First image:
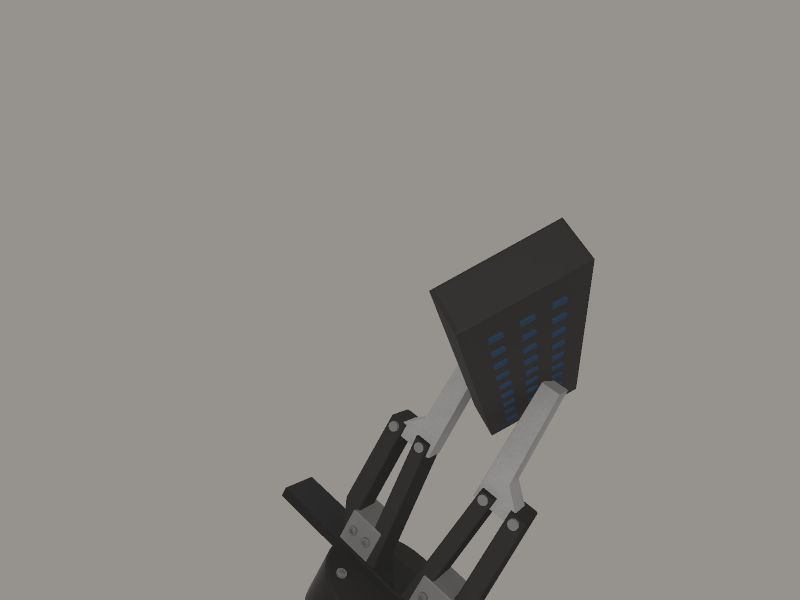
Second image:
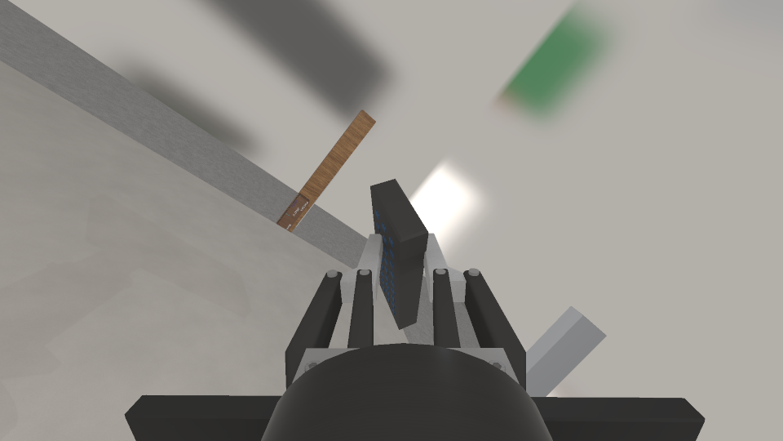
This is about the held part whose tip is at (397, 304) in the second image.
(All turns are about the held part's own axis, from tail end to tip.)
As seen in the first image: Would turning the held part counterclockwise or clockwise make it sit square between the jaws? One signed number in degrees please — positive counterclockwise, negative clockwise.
23
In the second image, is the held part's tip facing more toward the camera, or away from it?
away
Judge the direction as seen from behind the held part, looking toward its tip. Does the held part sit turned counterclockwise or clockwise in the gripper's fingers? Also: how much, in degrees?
counterclockwise, 23°
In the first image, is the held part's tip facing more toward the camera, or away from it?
toward
